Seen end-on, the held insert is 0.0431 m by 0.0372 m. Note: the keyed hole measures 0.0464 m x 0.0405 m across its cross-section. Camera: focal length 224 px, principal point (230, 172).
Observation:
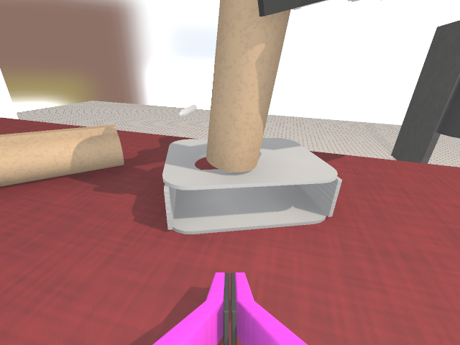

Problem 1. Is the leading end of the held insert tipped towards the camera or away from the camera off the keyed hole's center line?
away
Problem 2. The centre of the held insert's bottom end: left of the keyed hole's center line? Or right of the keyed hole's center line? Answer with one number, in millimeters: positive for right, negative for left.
7.9
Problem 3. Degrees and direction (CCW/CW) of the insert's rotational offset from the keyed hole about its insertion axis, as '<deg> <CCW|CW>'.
7 CCW
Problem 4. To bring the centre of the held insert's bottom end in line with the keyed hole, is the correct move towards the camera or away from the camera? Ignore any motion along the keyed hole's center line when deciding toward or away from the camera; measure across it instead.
away
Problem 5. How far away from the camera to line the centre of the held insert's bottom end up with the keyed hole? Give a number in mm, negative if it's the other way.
6.2
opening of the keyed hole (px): (221, 161)
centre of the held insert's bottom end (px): (231, 159)
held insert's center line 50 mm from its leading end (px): (242, 87)
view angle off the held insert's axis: 63°
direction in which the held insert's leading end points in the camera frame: [-0.13, 0.86, 0.50]
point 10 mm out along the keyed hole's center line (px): (221, 149)
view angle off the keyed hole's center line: 68°
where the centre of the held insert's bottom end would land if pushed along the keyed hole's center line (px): (231, 165)
